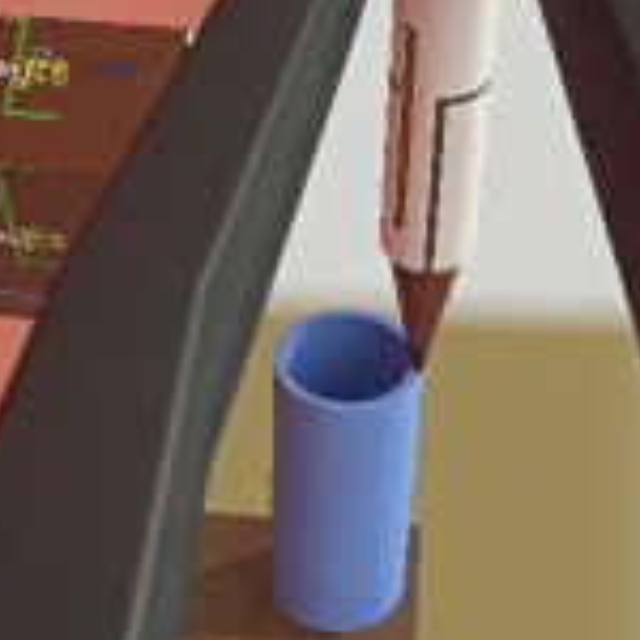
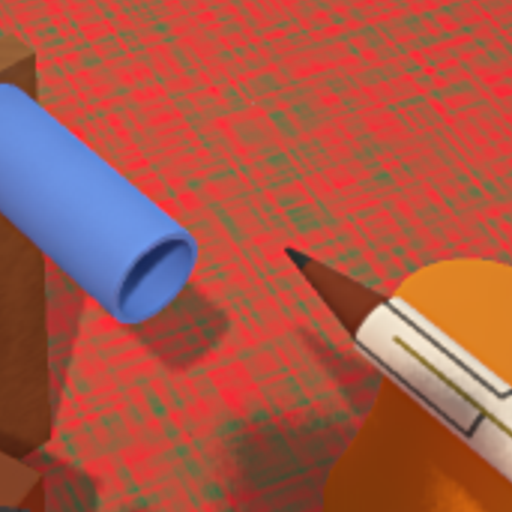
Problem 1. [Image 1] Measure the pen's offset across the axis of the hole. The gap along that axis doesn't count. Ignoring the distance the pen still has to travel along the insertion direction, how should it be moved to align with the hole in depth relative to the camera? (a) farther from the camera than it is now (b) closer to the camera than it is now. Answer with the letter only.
a
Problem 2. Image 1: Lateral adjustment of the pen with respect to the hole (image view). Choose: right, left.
Left
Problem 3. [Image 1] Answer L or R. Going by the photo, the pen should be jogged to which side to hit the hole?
L
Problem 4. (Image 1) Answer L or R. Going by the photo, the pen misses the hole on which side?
R
